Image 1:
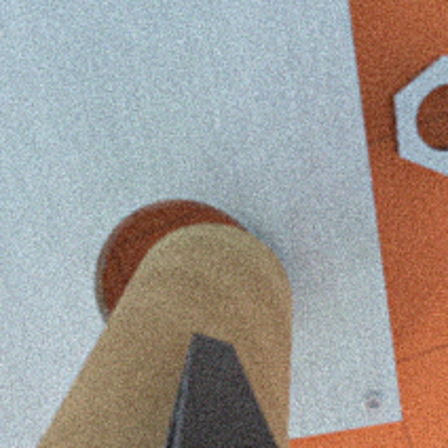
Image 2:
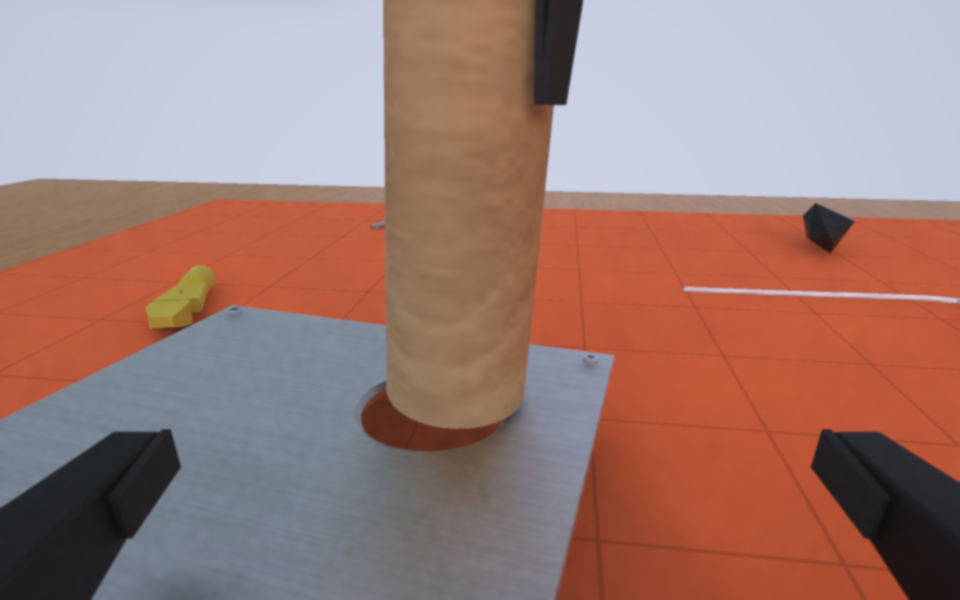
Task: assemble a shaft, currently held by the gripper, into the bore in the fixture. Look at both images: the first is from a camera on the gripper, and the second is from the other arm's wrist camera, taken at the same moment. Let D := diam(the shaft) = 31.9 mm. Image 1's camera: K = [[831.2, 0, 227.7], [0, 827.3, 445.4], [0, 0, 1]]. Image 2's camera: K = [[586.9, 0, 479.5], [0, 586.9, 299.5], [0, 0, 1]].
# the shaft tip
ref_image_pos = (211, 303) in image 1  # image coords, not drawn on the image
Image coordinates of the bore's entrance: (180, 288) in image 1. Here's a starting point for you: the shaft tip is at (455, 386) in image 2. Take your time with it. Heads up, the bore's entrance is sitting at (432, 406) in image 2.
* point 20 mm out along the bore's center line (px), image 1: (169, 316)
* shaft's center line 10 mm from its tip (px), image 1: (206, 321)
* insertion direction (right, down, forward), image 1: [0.05, -0.42, 0.91]
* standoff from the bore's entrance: 2 mm
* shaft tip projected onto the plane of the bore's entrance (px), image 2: (456, 396)
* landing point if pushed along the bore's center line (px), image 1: (212, 300)
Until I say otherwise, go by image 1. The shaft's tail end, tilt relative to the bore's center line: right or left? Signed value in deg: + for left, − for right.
0
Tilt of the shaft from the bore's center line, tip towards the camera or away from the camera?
towards
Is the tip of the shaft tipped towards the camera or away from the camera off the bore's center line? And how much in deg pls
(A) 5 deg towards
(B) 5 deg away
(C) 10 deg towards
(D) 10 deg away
A
